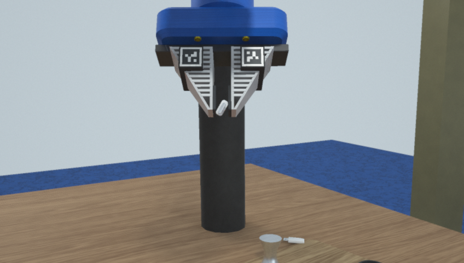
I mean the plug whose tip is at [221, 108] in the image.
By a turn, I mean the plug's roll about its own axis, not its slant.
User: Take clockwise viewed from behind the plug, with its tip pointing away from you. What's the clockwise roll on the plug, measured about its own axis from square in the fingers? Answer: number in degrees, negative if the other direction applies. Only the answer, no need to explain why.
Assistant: -30

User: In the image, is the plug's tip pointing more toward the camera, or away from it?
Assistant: toward

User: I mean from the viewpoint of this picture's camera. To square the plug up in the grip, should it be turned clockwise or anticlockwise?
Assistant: anticlockwise

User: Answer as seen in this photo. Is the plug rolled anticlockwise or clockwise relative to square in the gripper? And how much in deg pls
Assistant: 30 deg clockwise

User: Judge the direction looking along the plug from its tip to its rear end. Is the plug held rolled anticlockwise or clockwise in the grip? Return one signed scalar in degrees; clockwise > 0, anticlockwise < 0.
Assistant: 30
